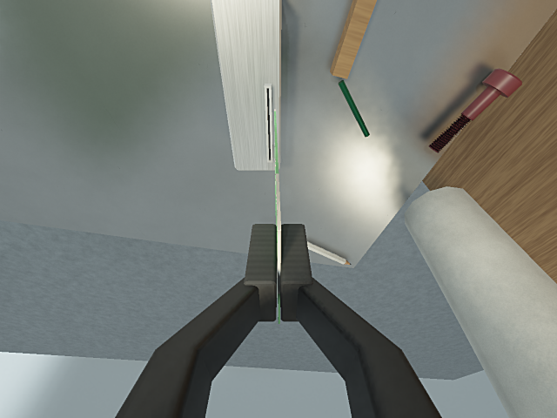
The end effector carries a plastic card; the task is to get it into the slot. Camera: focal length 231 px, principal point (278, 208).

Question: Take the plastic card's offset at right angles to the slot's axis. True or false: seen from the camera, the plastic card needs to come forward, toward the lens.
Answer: False

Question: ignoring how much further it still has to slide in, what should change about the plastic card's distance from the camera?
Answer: make it farther

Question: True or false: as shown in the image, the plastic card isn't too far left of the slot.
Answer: True
